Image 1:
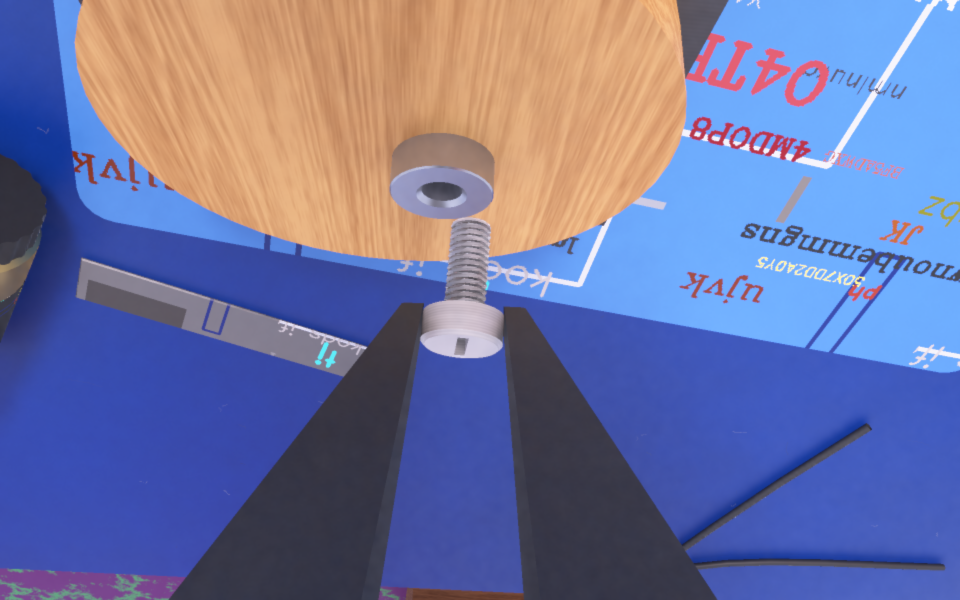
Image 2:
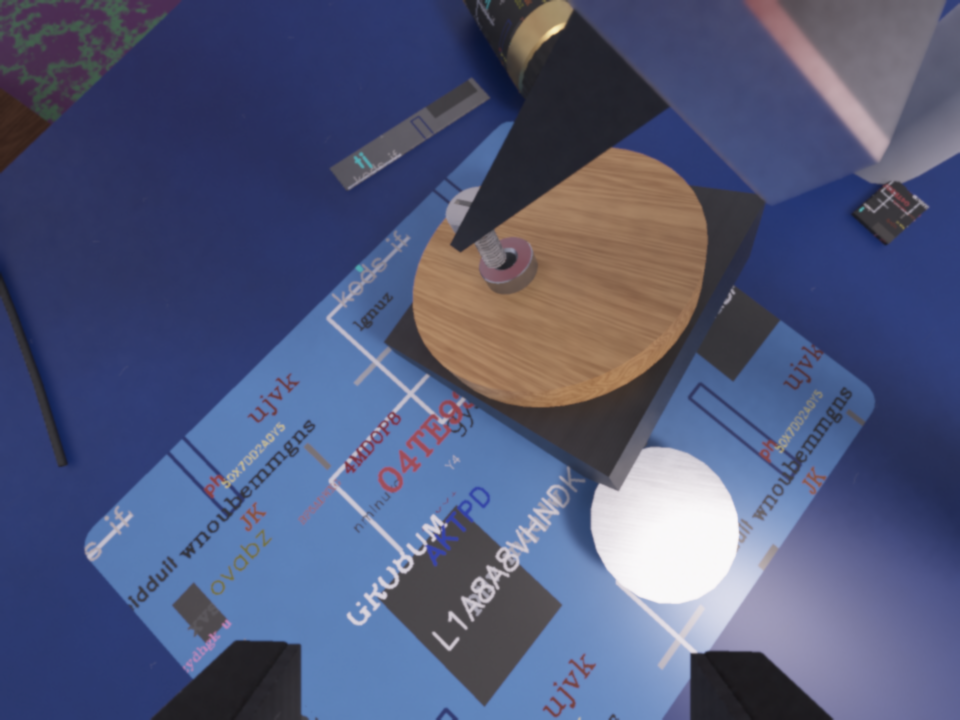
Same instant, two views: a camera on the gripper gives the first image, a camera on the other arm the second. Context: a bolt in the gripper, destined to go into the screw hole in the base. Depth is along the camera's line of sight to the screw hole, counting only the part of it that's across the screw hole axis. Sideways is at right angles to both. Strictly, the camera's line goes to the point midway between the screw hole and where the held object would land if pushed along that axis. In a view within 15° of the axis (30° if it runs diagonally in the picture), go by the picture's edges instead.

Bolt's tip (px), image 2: (495, 259)
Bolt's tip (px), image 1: (471, 225)
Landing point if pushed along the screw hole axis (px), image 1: (472, 187)
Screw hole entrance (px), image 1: (441, 195)
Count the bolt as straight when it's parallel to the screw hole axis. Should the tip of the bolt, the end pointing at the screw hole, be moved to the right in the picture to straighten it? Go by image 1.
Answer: No
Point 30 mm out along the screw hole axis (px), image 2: (479, 212)
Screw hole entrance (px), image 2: (504, 259)
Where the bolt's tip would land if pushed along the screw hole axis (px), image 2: (504, 274)
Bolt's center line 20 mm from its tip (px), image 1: (464, 301)
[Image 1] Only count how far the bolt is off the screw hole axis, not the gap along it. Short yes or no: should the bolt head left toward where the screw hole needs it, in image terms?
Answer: Yes
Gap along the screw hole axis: 10.8 mm
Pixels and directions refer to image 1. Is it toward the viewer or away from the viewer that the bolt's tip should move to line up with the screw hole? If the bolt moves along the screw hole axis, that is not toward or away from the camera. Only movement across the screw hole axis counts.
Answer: Away
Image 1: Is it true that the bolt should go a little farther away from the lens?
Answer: Yes
